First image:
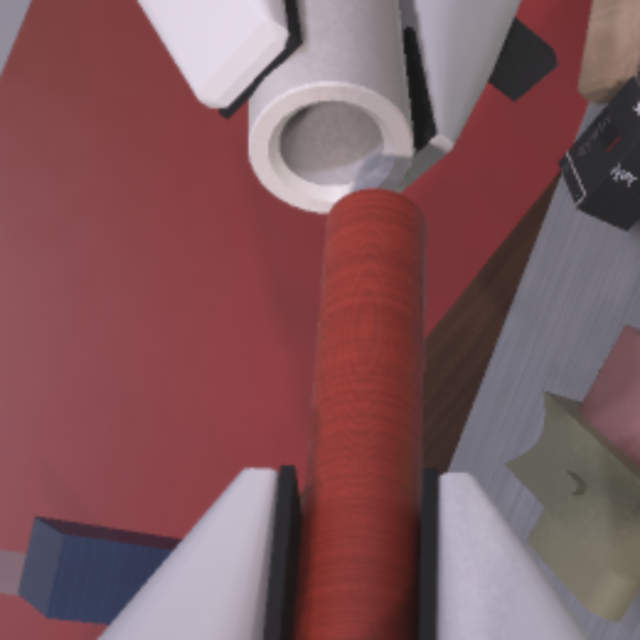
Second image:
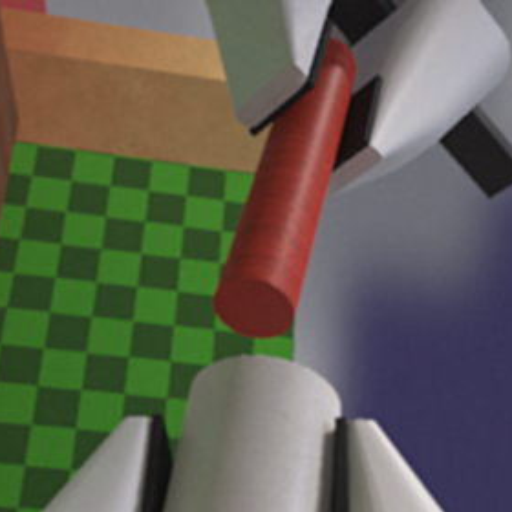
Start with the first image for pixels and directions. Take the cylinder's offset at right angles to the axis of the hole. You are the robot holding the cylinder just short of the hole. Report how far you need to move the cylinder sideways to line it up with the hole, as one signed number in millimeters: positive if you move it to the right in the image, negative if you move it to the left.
-5.7 mm
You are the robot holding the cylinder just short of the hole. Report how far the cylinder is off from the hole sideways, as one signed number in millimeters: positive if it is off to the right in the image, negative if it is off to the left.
+5.7 mm
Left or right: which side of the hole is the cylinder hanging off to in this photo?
right
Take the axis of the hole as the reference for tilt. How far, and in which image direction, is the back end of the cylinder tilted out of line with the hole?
5° to the left
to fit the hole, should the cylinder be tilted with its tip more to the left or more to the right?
left
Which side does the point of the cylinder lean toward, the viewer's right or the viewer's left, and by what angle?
The viewer's right, 5°
